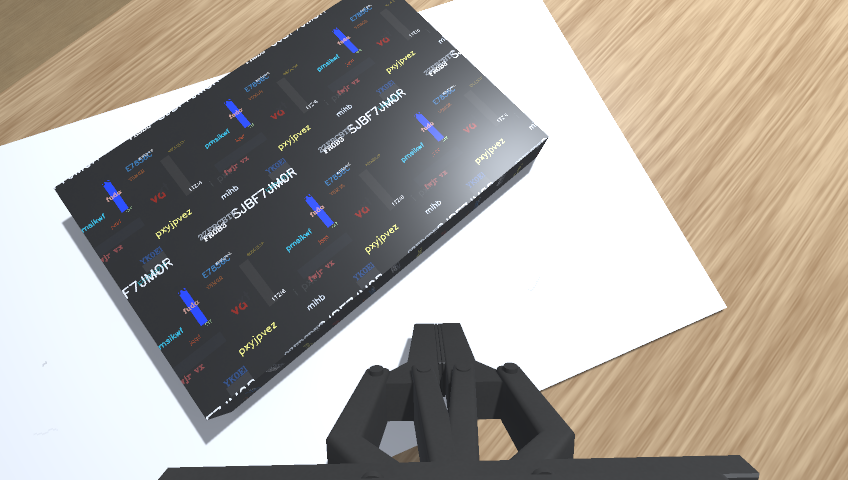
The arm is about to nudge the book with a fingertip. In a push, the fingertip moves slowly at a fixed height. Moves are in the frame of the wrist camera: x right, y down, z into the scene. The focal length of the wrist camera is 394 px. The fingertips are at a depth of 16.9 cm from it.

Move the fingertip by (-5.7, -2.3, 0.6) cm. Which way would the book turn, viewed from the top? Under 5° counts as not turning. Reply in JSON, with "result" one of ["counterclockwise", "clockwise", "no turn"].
{"result": "clockwise"}
